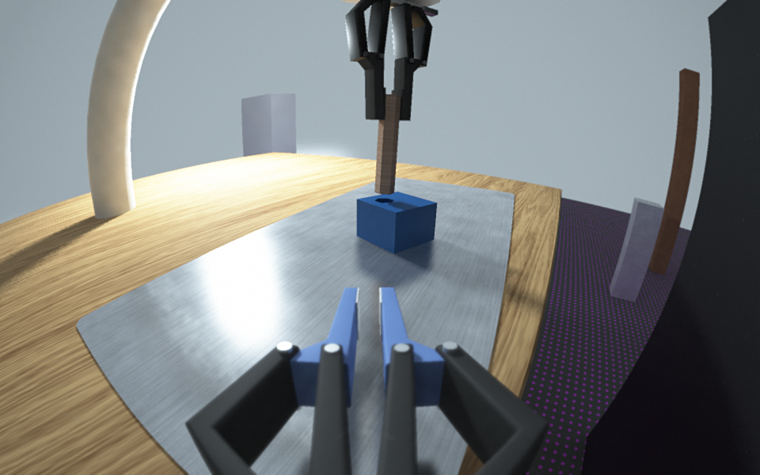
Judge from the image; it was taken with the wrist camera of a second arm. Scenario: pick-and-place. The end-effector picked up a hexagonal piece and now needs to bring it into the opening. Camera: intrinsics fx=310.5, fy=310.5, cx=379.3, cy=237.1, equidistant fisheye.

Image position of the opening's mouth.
(384, 200)

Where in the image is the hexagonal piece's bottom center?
(384, 192)

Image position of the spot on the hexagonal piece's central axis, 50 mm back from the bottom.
(387, 140)

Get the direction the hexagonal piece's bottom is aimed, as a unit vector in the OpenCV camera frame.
[-0.06, 0.94, 0.34]

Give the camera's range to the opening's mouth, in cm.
29.6 cm

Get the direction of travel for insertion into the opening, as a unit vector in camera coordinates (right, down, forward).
[-0.02, 0.93, 0.37]

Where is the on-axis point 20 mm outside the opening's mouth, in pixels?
(384, 179)

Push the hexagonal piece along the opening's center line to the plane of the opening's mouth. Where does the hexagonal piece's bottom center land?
(384, 200)

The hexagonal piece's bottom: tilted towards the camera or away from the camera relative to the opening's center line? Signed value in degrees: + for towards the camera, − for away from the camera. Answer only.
2

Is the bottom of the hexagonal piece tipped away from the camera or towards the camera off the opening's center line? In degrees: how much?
towards, 2°

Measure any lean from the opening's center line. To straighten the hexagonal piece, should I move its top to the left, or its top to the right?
Top to the left

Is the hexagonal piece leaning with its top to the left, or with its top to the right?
Top to the right

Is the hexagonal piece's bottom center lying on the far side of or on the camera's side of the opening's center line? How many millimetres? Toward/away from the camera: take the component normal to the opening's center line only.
Hard to tell from this view: somewhere between 12.0 mm to the camera's side and 4.0 mm to the far side. A closer look or another angle would help.
